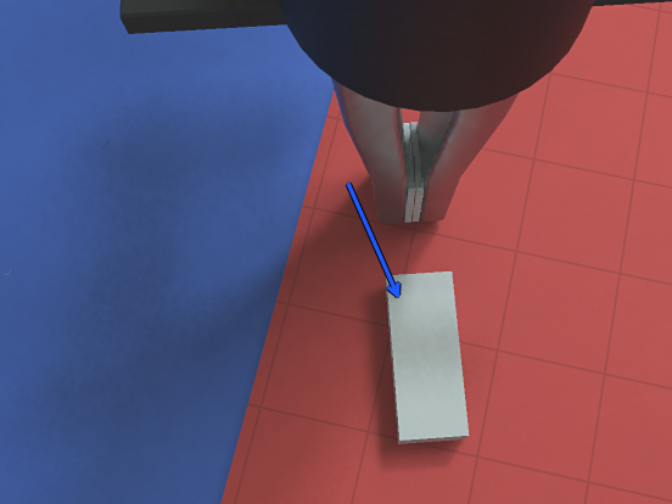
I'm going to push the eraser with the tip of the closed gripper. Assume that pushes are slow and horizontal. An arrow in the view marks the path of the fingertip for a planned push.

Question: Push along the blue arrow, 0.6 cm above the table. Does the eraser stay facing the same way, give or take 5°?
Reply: Yes.
